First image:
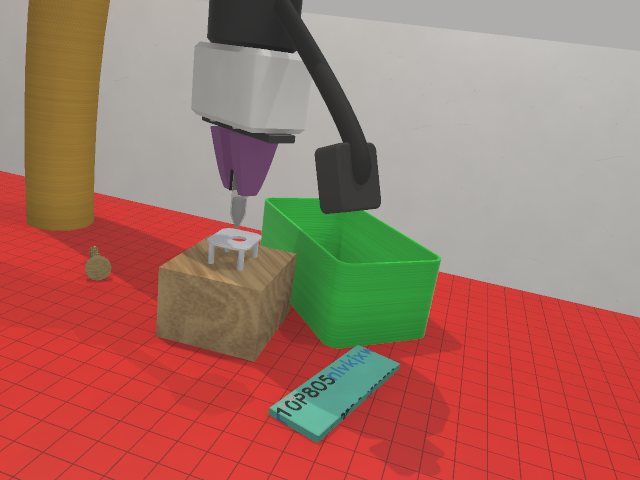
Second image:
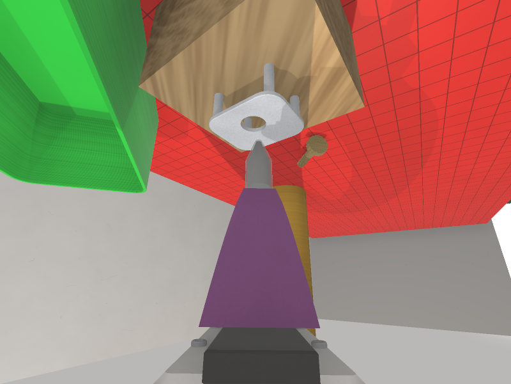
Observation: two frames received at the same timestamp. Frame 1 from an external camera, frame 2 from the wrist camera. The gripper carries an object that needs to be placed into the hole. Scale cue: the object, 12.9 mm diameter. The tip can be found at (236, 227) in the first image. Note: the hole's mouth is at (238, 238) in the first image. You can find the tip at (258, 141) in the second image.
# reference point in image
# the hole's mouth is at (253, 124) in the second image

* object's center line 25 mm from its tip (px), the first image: (239, 199)
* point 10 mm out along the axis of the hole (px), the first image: (239, 227)
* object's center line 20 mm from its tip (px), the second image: (258, 176)
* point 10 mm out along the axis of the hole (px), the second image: (253, 140)
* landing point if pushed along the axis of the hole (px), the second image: (258, 124)
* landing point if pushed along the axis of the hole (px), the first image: (235, 238)

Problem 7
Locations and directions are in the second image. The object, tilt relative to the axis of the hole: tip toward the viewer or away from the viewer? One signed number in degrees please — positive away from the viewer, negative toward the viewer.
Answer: 1

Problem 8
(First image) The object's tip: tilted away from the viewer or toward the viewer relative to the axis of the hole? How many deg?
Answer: away, 1 deg
